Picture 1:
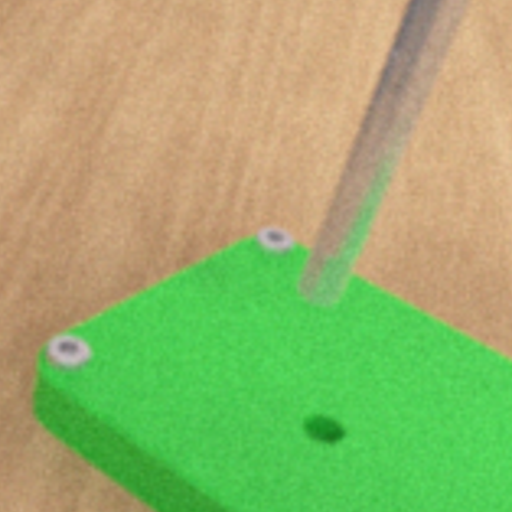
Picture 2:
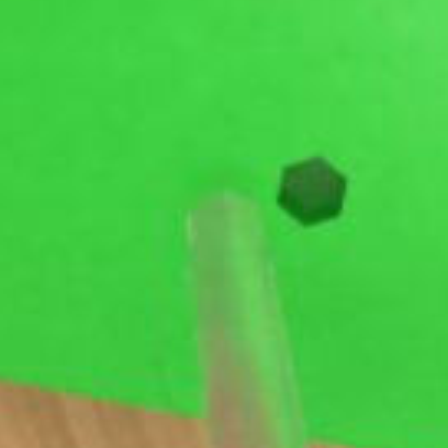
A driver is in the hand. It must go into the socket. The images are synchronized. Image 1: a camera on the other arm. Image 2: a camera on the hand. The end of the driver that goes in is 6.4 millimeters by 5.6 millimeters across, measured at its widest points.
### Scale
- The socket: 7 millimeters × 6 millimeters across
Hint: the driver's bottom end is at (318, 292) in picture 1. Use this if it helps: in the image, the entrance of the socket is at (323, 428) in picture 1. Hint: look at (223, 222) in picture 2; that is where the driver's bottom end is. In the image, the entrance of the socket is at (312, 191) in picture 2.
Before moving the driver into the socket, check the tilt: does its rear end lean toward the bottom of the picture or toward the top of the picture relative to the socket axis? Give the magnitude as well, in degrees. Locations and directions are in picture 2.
Down, 9 degrees
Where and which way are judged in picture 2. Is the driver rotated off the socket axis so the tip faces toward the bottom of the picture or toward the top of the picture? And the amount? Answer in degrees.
Up, 9 degrees
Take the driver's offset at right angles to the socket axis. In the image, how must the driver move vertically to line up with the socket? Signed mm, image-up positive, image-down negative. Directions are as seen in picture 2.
-1.6 mm
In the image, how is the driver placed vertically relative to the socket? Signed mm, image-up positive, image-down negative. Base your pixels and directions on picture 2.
+1.6 mm
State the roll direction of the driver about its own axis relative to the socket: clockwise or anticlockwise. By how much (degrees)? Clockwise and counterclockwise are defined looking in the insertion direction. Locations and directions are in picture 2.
Anticlockwise, 11 degrees
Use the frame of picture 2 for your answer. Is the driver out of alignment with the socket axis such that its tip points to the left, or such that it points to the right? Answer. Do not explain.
Left
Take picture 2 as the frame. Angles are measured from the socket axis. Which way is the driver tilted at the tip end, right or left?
Left
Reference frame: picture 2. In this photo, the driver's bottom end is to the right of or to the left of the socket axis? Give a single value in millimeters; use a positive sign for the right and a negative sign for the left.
-6.3
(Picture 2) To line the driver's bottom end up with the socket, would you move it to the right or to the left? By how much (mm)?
Right, 6.3 mm
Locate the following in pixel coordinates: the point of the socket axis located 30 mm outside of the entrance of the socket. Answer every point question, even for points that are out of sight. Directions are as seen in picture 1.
(373, 255)
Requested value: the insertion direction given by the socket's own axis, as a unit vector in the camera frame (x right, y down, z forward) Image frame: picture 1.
[-0.11, 0.84, 0.53]
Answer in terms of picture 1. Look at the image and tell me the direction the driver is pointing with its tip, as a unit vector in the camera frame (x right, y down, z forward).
[-0.14, 0.71, 0.69]
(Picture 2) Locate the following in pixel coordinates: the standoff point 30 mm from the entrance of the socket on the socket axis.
(293, 270)
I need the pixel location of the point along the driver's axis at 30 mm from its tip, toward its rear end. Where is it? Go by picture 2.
(247, 380)
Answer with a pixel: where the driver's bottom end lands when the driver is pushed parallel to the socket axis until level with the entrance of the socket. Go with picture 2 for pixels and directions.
(243, 174)
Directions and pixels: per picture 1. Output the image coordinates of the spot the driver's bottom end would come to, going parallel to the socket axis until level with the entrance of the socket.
(288, 404)
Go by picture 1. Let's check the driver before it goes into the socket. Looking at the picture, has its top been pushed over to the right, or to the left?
Right
